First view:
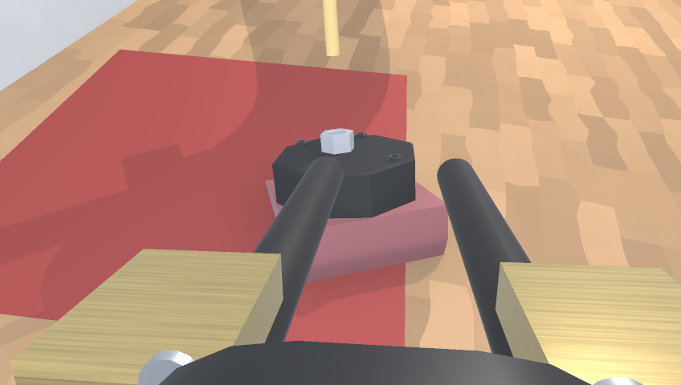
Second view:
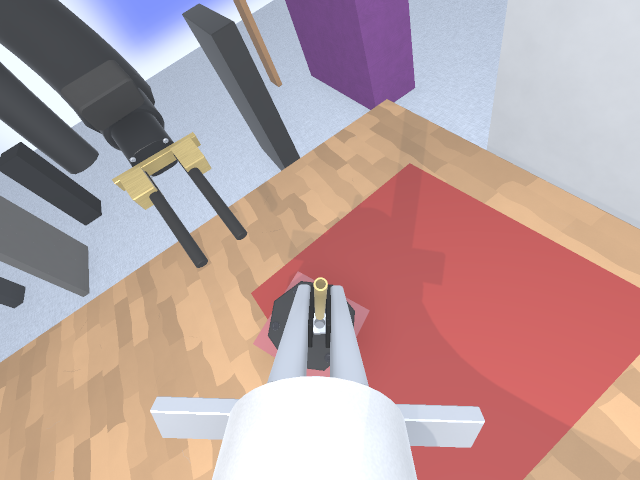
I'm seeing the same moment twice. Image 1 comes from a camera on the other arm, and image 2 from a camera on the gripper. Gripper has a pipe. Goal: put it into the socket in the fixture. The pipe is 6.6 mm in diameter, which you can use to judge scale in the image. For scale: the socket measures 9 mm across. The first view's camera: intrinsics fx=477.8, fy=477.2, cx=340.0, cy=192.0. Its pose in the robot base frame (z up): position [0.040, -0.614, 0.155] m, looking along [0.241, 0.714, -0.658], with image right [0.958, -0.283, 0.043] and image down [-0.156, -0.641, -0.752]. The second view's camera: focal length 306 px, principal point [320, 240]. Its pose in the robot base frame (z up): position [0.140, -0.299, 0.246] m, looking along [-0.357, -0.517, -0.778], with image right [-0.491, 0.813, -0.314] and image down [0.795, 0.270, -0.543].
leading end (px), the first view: [333, 55]
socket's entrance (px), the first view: [337, 132]
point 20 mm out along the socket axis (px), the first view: [334, 94]
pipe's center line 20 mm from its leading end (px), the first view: [330, 13]
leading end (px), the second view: [319, 315]
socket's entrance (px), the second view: [319, 322]
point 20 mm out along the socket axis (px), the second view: [319, 318]
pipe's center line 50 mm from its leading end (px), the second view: [320, 299]
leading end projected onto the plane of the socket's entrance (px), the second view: [319, 323]
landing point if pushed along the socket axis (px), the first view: [338, 132]
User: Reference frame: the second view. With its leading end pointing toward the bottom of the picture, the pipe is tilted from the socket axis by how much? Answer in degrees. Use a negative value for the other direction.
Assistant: 0
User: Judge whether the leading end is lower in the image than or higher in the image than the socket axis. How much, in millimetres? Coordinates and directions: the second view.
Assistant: lower, 0.9 mm
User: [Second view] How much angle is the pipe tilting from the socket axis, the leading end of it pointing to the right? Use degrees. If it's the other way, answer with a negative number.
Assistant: 0
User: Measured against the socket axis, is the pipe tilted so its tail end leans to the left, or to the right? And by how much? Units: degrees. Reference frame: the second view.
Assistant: 0°
